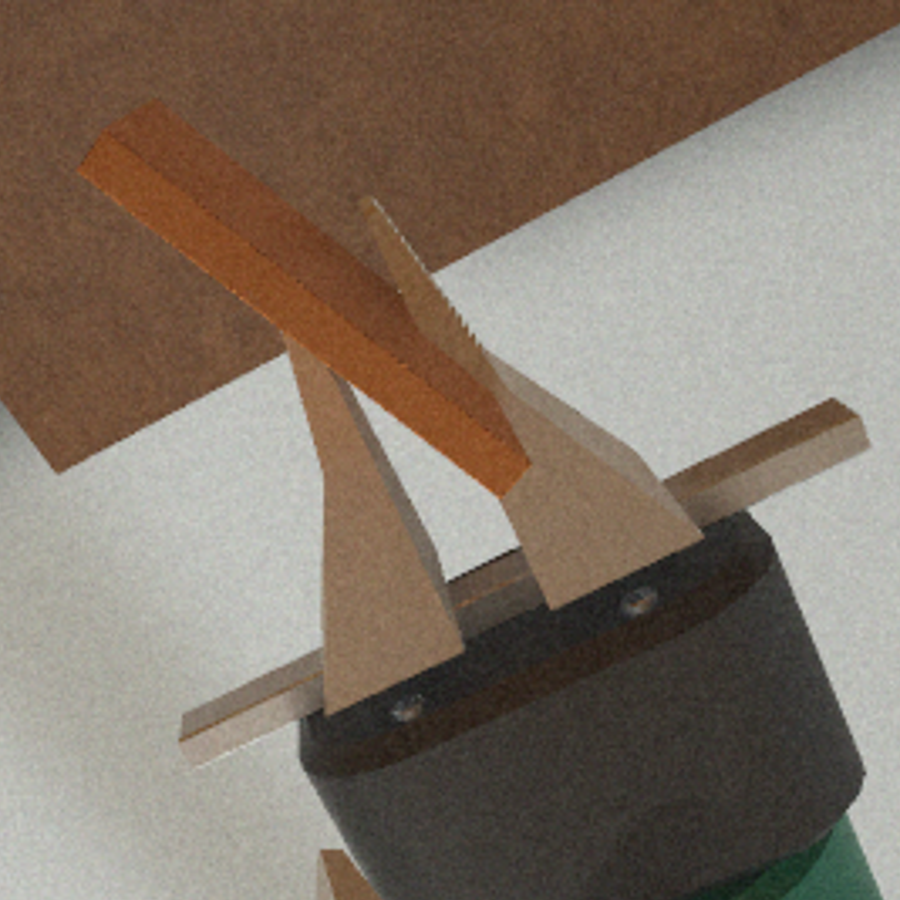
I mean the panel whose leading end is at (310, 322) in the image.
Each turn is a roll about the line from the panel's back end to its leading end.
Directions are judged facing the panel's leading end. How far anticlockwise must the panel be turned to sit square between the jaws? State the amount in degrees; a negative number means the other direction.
-24
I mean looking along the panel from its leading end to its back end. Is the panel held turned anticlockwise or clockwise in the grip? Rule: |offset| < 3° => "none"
anticlockwise
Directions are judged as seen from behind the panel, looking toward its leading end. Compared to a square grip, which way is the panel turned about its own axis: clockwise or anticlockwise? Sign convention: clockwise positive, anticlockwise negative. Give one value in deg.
24
